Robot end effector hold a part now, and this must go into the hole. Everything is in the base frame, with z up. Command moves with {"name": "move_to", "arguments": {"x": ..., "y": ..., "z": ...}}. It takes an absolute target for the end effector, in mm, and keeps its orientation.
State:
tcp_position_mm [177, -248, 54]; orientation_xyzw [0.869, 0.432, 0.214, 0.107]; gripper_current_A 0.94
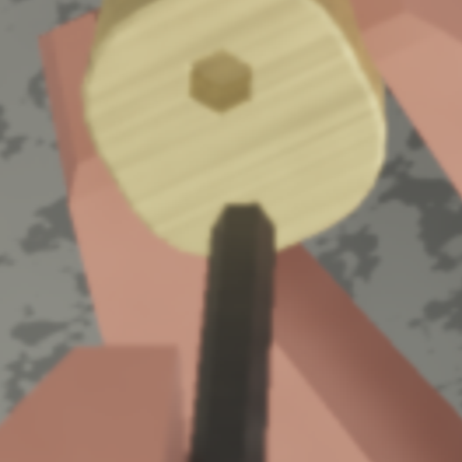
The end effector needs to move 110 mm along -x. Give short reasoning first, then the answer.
Now at [177, -248, 54]
Move by [-110, 0, 0]
x: 177 - 110 = 67
y: -248 + 0 = -248
z: 54 + 0 = 54
Final answer: {"name": "move_to", "arguments": {"x": 67, "y": -248, "z": 54}}
